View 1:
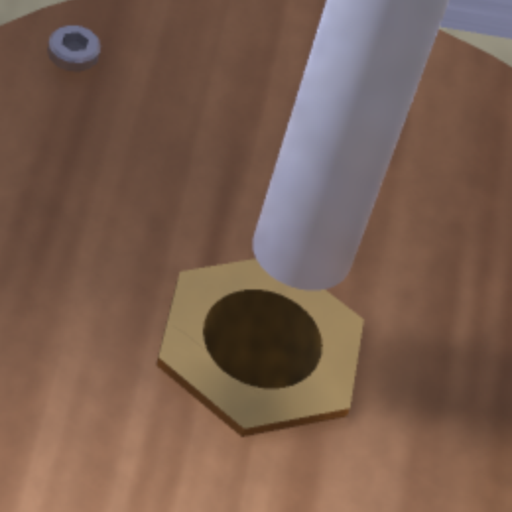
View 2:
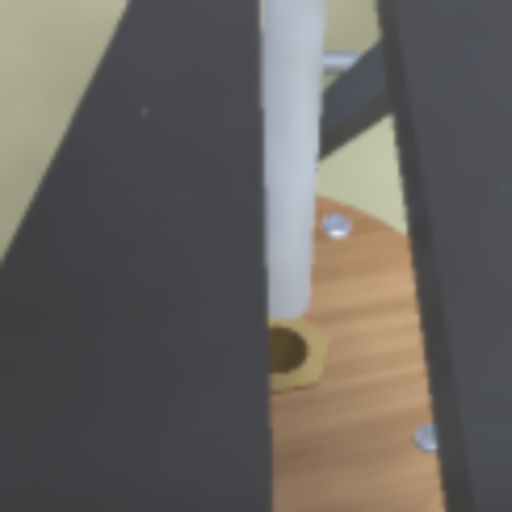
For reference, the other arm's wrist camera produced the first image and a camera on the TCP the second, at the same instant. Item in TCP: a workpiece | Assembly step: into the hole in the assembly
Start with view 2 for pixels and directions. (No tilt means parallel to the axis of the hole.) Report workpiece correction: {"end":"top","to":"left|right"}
{"end":"top","to":"right"}
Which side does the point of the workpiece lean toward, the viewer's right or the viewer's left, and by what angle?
The viewer's right, 4°
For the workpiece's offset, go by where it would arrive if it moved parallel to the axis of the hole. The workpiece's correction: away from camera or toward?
Toward the camera.
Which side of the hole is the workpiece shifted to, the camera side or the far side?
The far side, 1.2 mm.
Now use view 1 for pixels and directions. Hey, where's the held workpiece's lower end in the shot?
(302, 251)
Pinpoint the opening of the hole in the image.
(262, 338)
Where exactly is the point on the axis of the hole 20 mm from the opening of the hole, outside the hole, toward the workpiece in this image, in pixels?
(301, 210)
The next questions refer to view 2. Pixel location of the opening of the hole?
(277, 349)
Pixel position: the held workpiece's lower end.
(283, 300)
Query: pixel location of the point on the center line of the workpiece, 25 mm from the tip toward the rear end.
(286, 213)
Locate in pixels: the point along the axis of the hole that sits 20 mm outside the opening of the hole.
(286, 288)
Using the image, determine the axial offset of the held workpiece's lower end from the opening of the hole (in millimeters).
14.7
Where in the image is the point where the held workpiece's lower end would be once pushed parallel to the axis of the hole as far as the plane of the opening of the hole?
(277, 345)
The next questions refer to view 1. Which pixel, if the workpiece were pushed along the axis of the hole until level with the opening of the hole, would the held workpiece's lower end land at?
(273, 343)
